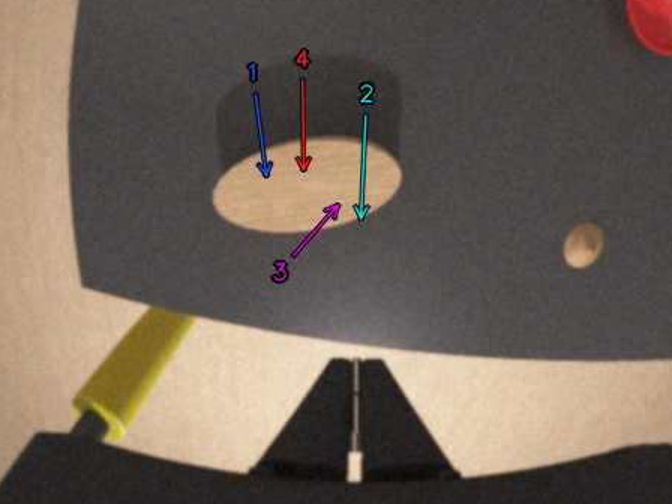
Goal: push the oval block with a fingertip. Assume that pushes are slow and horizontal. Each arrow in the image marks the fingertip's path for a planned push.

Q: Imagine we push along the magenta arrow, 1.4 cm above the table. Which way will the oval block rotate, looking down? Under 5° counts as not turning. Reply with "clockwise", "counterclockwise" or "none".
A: counterclockwise
